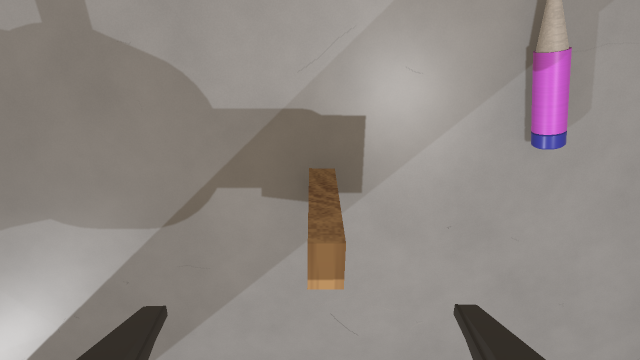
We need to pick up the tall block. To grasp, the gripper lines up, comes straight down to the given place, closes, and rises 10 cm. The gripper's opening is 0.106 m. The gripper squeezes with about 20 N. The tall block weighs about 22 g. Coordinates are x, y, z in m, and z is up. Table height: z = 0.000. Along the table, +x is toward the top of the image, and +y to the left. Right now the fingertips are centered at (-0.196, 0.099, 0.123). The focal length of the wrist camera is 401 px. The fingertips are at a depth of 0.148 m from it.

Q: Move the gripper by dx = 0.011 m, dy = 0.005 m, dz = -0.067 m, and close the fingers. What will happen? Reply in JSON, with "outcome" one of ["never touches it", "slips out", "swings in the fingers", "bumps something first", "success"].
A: {"outcome": "success"}

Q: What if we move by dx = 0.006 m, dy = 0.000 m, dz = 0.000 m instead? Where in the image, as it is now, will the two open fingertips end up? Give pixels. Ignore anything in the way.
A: (164, 295) and (456, 294)

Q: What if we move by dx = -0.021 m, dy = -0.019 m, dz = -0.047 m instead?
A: (244, 278) and (456, 278)

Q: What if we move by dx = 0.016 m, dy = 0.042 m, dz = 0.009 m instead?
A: (20, 291) and (342, 290)

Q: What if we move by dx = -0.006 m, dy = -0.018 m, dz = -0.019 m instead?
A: (227, 290) and (479, 289)

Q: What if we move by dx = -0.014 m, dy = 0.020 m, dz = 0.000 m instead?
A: (118, 340) and (397, 338)

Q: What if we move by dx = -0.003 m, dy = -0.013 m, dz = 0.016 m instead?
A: (192, 350) and (507, 347)

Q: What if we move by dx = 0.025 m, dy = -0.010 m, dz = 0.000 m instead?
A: (184, 252) and (490, 251)

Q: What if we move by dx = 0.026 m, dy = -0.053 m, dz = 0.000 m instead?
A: (311, 248) and (613, 247)
